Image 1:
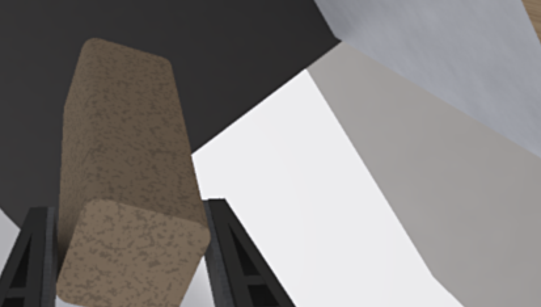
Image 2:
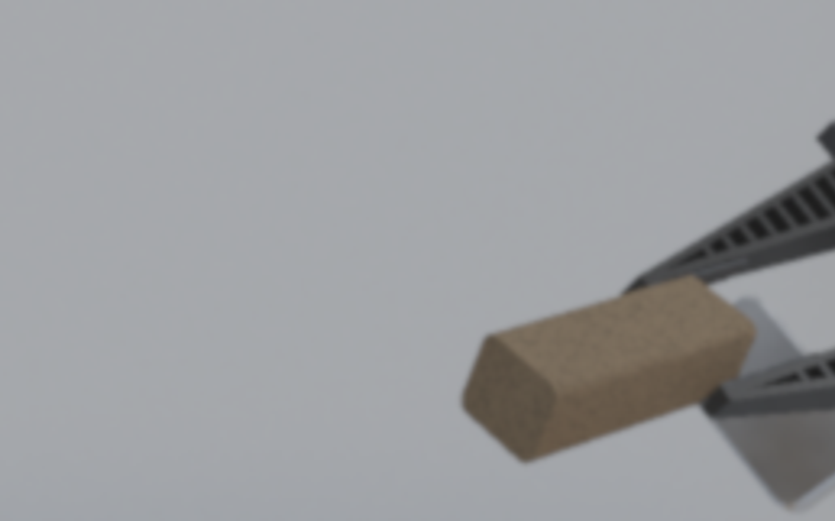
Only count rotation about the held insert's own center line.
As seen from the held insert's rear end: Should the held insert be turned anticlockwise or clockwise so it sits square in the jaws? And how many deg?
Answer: Anticlockwise, 20°
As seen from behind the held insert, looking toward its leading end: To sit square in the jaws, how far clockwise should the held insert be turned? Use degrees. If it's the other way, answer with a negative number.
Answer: -20
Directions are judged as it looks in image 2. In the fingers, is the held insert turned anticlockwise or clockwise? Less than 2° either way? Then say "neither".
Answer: Anticlockwise
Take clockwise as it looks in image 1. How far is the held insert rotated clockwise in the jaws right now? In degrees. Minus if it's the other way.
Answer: 20
